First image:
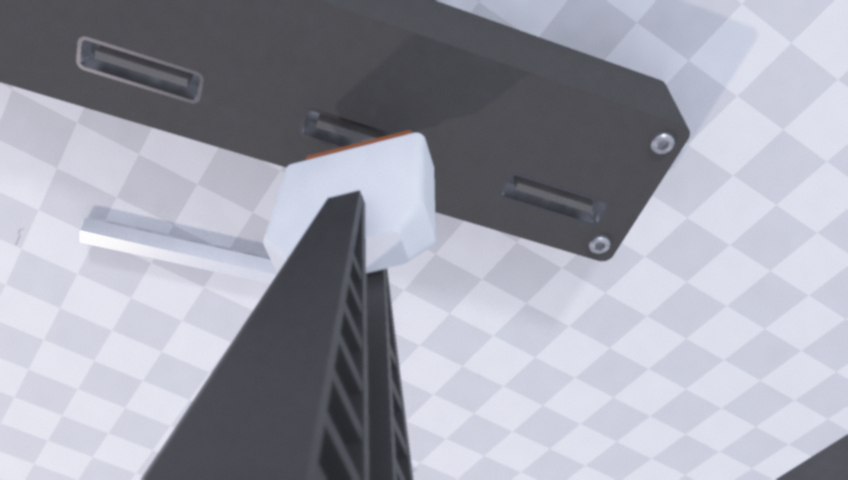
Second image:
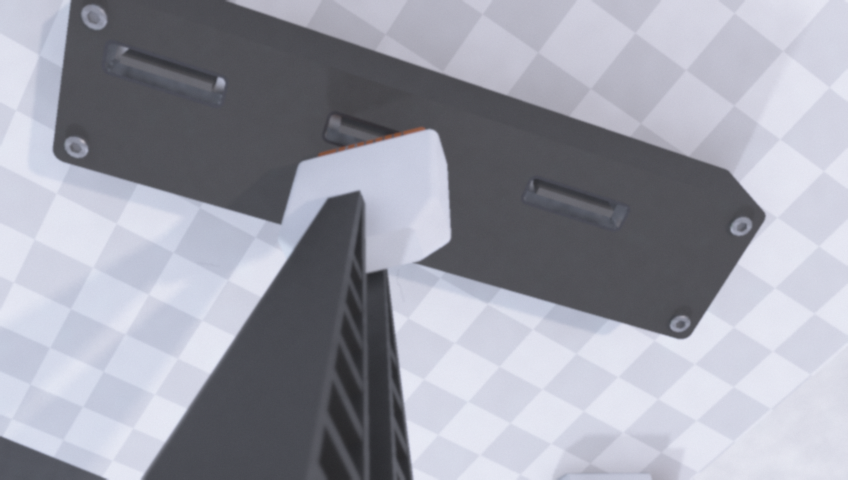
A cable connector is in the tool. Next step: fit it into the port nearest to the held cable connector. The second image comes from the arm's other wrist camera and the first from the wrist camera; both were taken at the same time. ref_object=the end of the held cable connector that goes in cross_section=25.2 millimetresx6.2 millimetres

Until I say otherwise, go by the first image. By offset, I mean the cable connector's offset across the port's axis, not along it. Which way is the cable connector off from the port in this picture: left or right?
right

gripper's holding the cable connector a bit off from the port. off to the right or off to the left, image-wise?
to the right

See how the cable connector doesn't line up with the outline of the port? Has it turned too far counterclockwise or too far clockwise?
counterclockwise

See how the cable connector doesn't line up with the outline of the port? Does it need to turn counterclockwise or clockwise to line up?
clockwise

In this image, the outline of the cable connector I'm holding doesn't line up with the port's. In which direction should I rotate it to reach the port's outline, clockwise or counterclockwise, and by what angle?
Clockwise, 35°.

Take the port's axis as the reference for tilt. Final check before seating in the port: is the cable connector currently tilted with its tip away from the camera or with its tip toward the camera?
It is tilted with its tip 4° away from the camera.

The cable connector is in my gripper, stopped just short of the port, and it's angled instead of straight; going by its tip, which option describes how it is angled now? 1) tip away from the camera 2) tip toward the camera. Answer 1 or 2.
1

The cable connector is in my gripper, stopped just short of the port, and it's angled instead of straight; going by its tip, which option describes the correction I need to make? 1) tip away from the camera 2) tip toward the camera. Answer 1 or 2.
2
